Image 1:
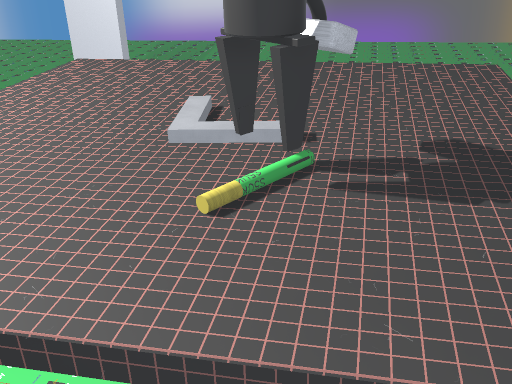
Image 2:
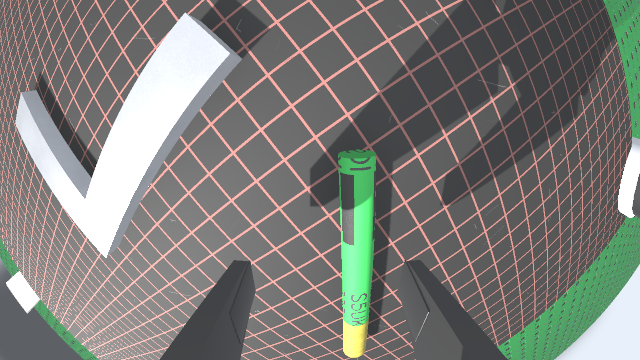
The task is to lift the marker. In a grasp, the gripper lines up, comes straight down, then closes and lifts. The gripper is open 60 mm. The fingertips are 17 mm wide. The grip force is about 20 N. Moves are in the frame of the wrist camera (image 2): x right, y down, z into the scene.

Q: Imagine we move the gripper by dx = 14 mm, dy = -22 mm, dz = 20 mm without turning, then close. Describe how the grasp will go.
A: It's held firmly, and lifts cleanly.

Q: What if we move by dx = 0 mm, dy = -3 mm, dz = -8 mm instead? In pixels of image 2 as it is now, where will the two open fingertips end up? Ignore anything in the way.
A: (247, 276) and (407, 275)

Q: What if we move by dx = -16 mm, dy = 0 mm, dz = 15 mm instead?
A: (229, 262) and (358, 265)

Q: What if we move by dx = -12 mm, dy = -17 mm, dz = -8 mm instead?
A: (215, 238) and (379, 241)

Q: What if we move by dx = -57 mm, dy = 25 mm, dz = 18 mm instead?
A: (168, 293) and (271, 308)

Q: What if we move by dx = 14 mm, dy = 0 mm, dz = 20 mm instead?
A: (292, 262) and (415, 259)
